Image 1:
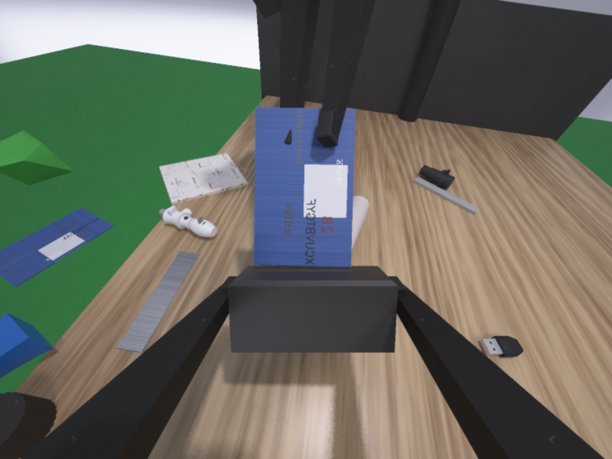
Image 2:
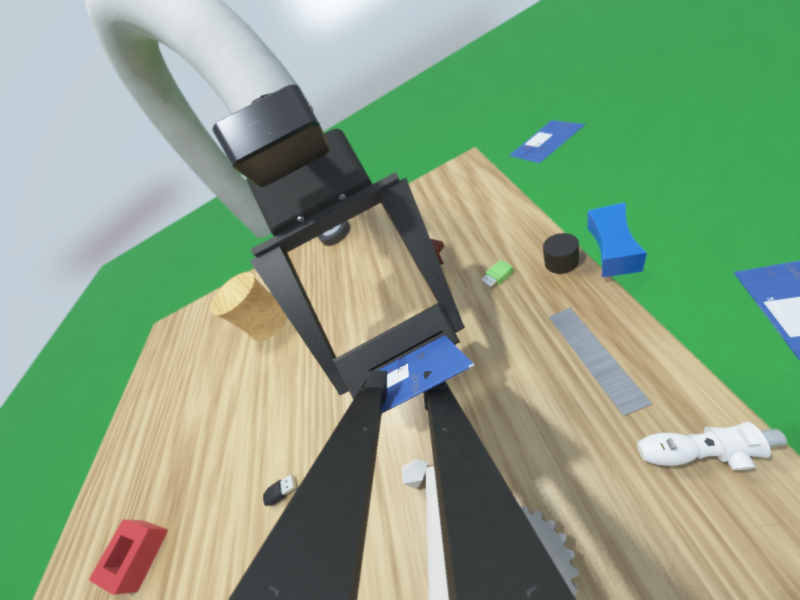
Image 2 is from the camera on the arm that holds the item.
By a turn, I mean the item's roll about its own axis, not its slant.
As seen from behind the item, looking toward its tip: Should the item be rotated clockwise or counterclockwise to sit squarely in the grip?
Clockwise
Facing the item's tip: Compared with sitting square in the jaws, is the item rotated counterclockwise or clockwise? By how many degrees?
Clockwise, 28 degrees
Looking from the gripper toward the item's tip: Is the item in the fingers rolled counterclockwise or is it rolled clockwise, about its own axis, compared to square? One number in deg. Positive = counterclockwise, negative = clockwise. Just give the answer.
28
